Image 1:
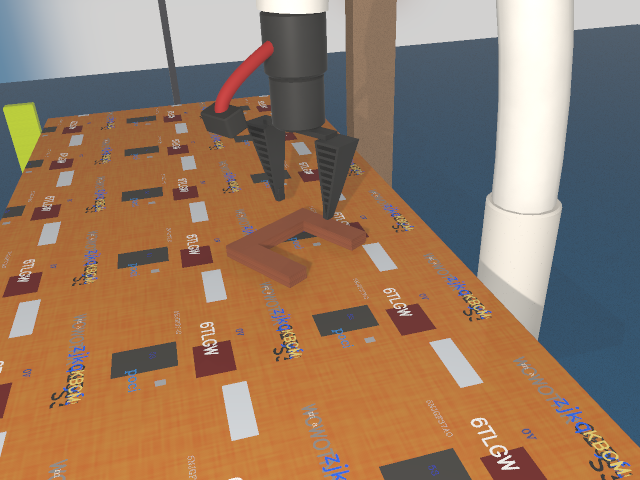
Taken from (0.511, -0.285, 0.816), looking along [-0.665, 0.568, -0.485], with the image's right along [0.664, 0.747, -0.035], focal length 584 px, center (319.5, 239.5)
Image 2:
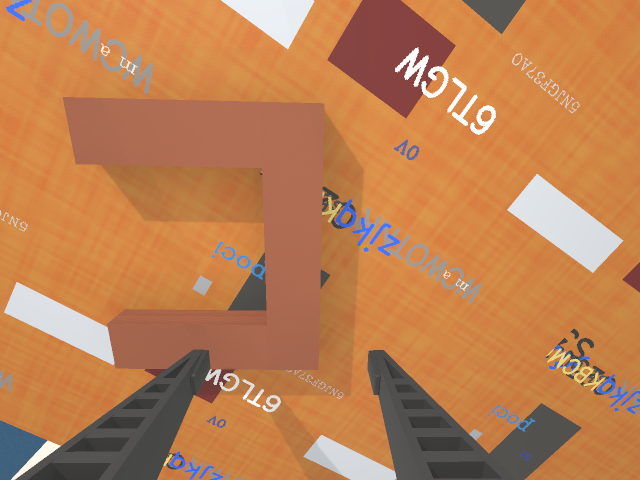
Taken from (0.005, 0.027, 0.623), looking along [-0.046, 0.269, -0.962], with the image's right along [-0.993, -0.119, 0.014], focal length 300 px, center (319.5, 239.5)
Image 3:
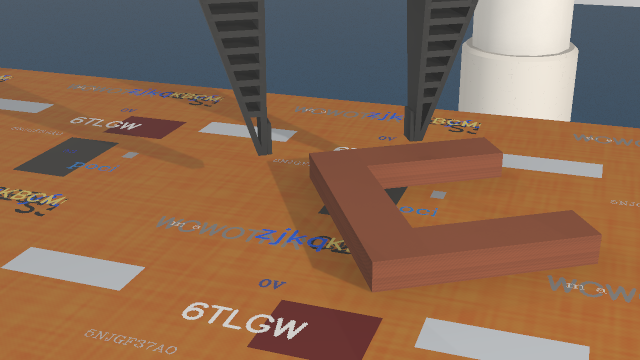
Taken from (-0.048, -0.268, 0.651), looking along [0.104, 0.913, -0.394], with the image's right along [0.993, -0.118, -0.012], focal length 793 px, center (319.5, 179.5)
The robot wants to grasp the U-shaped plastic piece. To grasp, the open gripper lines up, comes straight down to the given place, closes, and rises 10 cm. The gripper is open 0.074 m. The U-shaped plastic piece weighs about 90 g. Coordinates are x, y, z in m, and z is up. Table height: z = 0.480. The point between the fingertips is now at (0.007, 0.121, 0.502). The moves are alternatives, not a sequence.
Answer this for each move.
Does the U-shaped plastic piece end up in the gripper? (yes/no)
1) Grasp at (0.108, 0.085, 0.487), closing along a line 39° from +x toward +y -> no
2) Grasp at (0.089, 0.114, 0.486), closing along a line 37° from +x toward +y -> no
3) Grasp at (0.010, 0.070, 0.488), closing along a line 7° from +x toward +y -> yes
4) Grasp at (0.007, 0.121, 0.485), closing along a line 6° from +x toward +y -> no
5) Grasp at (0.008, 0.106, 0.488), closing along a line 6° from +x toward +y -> no
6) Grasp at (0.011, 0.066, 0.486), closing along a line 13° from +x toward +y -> yes
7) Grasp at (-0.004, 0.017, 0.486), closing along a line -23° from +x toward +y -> no
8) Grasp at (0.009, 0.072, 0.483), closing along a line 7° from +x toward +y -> yes
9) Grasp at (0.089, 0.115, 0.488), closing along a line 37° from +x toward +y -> no
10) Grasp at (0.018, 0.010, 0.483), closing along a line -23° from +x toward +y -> no
